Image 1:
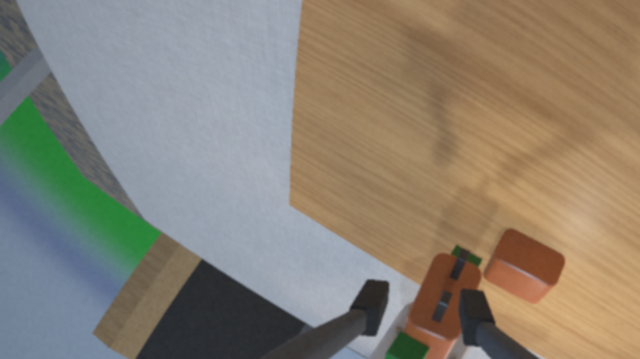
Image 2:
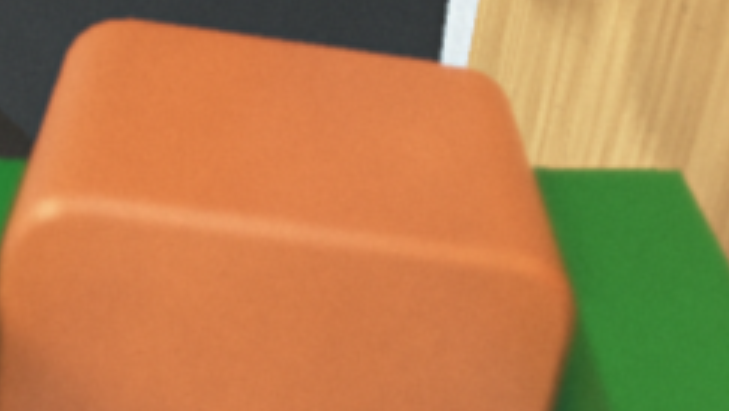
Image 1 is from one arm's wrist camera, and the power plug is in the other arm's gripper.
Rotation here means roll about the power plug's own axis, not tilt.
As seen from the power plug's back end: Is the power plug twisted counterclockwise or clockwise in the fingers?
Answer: clockwise
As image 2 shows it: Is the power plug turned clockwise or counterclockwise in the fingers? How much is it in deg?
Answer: clockwise, 8°
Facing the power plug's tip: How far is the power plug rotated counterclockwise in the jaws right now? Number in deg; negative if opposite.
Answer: 8
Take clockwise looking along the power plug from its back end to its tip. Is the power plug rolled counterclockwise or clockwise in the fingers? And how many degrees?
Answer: clockwise, 8°
